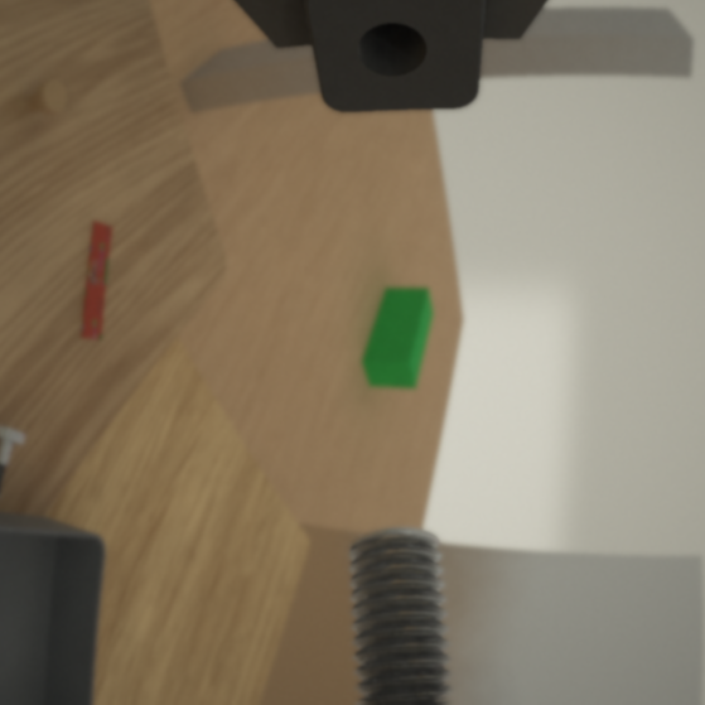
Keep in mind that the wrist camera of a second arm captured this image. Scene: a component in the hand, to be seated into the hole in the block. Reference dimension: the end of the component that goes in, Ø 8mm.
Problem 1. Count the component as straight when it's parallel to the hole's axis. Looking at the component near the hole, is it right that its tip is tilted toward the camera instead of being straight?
No
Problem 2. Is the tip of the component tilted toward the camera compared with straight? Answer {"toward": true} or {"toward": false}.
{"toward": false}
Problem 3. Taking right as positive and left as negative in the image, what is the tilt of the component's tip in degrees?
-4°
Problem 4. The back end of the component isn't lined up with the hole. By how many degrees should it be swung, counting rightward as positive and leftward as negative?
-4°
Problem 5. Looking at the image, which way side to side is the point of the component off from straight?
Left
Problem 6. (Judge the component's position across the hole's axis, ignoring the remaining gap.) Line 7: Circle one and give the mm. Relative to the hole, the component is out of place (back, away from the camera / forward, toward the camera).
Back, away from the camera, 2.8 mm
